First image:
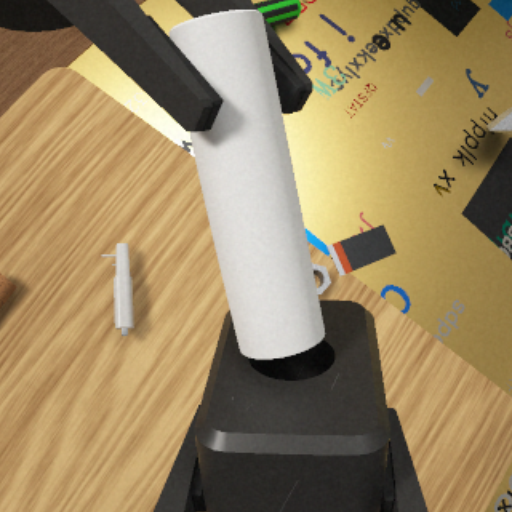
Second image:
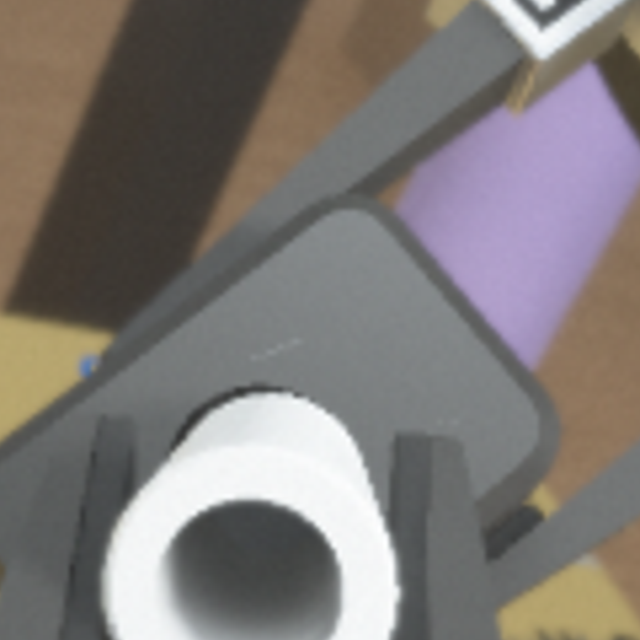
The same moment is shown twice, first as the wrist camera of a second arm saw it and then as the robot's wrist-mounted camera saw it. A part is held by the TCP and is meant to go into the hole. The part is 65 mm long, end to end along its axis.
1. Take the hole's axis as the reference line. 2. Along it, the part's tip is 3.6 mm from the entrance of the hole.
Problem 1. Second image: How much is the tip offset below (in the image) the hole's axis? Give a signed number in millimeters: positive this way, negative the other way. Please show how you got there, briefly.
Tip at [269, 489], hole at [259, 478]
Gap along the axis ≈ 3.6 mm
Pushed straight in, it lands at [270, 495]
Its miss has a component of 17.2 px down in the image
Scale that way ≈ 10.33 px/mm
Offset = 17.2 / 10.33 = 1.7 mm
=> 1.7
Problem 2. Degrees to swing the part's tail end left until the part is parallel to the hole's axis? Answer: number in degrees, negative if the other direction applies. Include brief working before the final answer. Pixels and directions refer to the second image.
Tip at [269, 489]
50 mm back along its center line: [255, 559]
If it were straight, that would be at [257, 374]
The difference has a component of 2.0 px left
At about 14.48 px/mm, that's 2.0 / 14.48 = 0.1 mm
Its tail end leans asin(0.1 / 50) = 0° that way
=> 0
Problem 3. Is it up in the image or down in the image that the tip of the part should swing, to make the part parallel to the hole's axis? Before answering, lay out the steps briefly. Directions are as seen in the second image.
Tip at [269, 489]
50 mm back along its center line: [255, 559]
If it were straight, that would be at [257, 374]
The difference has a component of 181.6 px down in the image
At about 14.29 px/mm, that's 181.6 / 14.29 = 12.7 mm
Its tail end leans asin(12.7 / 50) = 15° that way, so its tip points up in the image
=> Down
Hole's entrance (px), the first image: [291, 355]
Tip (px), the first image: [282, 339]
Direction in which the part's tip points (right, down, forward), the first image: [0.19, 0.94, 0.29]
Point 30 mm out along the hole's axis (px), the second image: [251, 417]
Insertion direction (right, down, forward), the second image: [0.00, 0.37, 0.93]
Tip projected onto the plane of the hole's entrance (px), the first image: [282, 354]
